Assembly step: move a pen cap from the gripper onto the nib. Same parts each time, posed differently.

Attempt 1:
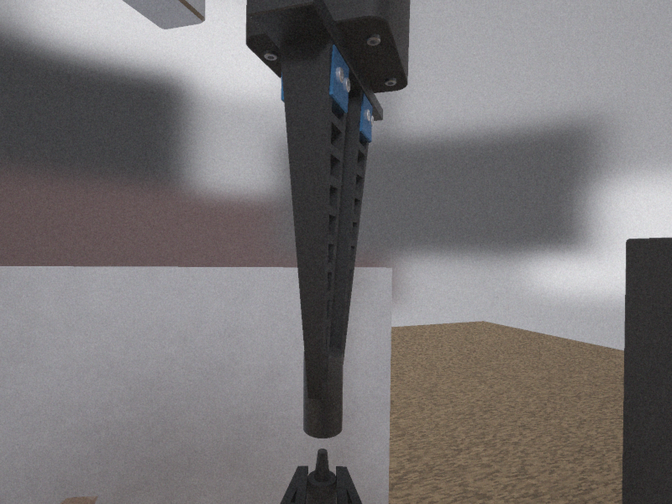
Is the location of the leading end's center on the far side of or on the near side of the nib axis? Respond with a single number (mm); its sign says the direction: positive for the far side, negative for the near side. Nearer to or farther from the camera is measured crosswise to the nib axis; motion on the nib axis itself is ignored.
0

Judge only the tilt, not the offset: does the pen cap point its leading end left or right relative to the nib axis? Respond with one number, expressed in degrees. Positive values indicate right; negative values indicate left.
1

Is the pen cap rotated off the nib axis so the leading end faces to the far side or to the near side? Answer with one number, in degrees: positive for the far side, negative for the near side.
2

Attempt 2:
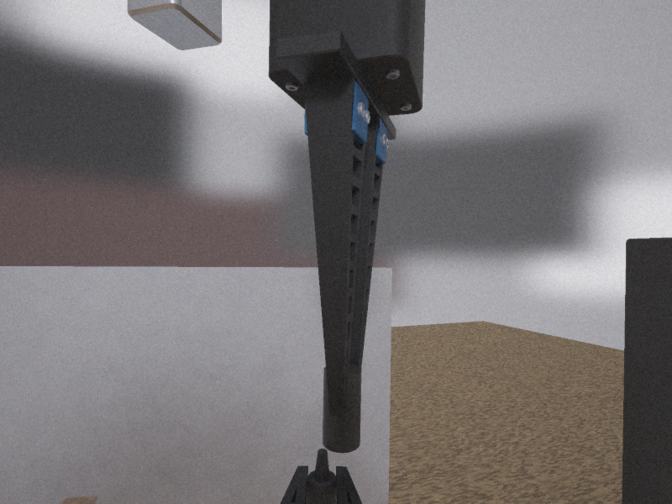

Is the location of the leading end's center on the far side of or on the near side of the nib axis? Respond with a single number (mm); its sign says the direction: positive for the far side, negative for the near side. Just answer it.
6

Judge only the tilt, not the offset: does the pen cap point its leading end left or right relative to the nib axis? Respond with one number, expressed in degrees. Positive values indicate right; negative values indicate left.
0

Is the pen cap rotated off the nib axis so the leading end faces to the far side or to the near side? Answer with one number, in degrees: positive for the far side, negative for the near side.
0

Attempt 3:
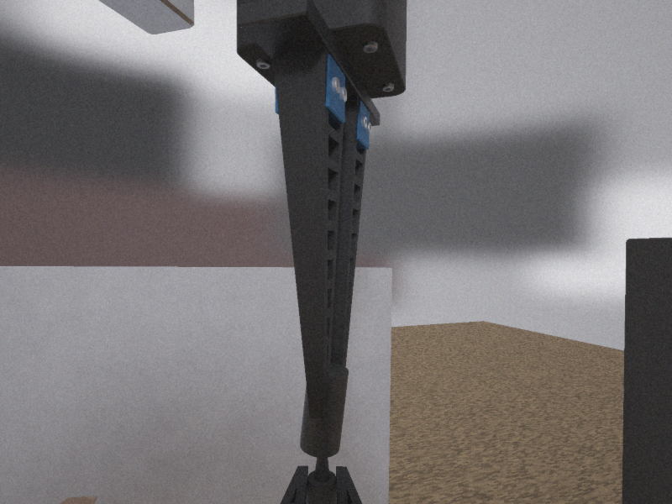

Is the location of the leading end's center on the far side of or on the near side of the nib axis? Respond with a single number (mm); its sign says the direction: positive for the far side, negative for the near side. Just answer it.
-4

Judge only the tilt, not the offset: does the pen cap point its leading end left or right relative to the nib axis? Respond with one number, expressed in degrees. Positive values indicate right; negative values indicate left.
-5

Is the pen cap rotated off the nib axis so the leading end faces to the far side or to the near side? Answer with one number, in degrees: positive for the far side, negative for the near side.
3

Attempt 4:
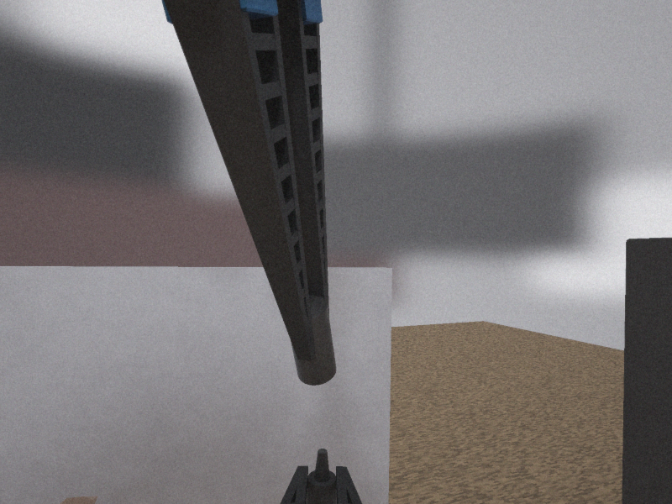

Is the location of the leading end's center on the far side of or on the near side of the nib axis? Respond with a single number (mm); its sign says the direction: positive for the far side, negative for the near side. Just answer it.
1

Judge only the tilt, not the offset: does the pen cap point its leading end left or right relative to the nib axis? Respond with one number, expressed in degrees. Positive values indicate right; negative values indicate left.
8

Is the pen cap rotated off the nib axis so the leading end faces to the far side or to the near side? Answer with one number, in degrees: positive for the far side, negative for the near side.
25

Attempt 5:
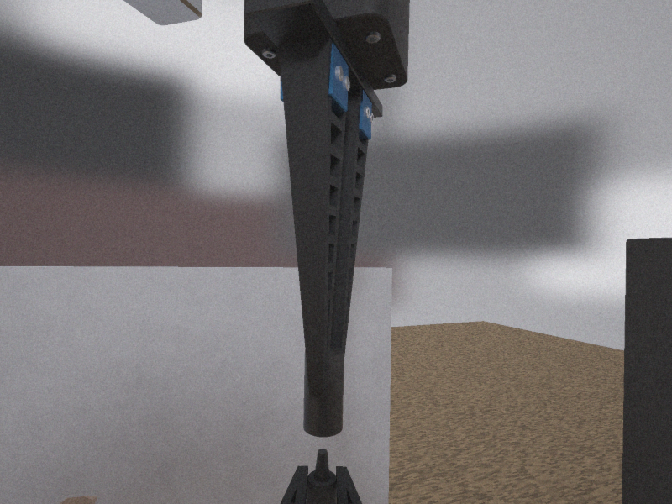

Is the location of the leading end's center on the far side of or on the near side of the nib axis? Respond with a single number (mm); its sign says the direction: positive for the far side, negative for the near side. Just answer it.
0

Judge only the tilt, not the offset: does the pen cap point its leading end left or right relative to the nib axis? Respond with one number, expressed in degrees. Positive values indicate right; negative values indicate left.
0

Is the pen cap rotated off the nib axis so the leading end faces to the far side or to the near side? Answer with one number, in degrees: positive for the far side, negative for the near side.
0

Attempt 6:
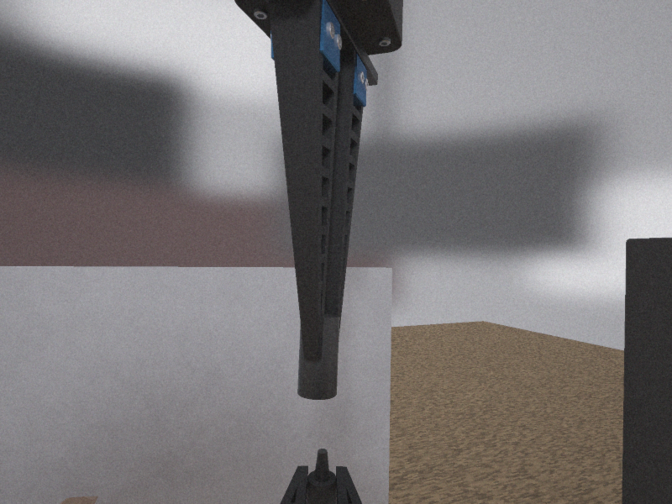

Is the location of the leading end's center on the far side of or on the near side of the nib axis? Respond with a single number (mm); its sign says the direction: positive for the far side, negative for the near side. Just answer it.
0

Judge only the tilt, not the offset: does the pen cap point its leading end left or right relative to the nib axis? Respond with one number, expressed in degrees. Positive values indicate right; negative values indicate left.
-1

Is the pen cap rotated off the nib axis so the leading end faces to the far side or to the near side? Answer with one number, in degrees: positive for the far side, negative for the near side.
-5
